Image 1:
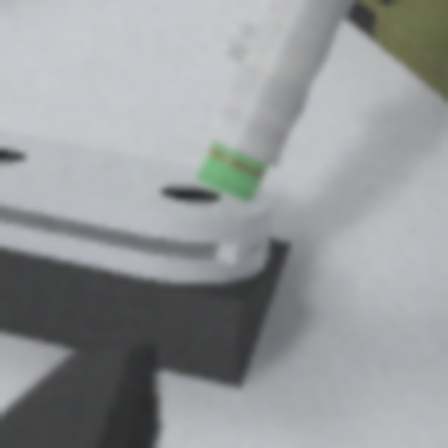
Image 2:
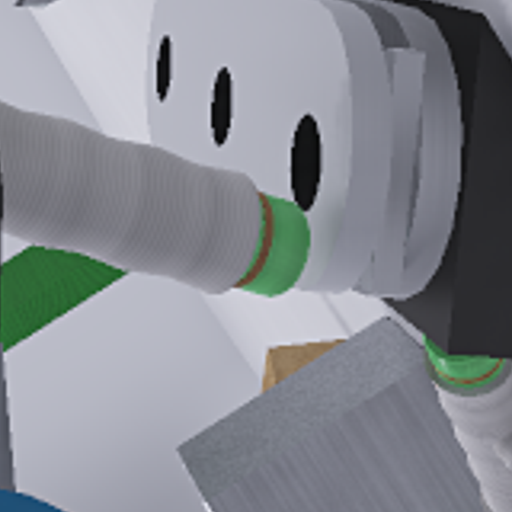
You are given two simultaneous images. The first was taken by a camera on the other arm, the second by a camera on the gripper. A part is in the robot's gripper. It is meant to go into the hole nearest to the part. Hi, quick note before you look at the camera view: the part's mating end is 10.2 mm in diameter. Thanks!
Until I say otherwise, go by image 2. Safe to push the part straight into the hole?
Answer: Not yet. Swing the part's tail end 11 degrees toward the bottom of the picture and 17 degrees further from the camera, pivoting on its tip. Shift the part 9.3 mm toward the top of the picture and 6.3 mm further from the camera. Then slide it straight in.
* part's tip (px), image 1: (224, 190)
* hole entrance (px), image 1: (190, 194)
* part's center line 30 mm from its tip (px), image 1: (299, 26)
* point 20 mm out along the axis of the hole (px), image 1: (204, 82)
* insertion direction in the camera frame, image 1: [-0.15, 0.97, 0.20]
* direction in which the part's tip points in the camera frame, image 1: [-0.42, 0.91, 0.00]
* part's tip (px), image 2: (281, 249)
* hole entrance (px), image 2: (305, 162)
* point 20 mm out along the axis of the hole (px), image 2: (124, 148)
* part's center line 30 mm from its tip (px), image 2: (27, 174)
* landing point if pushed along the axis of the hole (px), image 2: (321, 252)
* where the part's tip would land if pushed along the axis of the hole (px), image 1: (221, 214)
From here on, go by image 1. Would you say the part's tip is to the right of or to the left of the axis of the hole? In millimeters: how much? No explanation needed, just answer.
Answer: right, 5.6 mm
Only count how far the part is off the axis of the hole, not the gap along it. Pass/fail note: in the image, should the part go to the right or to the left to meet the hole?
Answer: To the left
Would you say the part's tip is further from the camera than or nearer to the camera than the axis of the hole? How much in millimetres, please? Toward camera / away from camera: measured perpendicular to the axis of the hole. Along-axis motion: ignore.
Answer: nearer, 9.8 mm
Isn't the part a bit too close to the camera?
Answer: Yes
